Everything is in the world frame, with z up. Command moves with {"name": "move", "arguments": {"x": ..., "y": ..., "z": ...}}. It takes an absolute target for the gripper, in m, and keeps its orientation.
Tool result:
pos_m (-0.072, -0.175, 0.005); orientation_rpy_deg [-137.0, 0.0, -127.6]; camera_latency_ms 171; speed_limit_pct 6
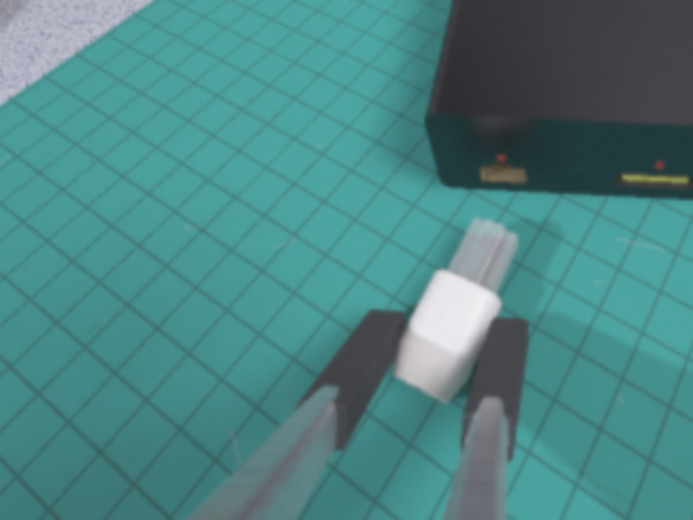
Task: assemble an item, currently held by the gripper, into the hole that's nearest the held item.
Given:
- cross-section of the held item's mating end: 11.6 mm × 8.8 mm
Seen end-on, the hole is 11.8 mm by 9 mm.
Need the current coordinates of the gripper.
(-0.072, -0.175, 0.005)

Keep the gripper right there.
{"name": "move", "arguments": {"x": -0.072, "y": -0.175, "z": 0.005}}
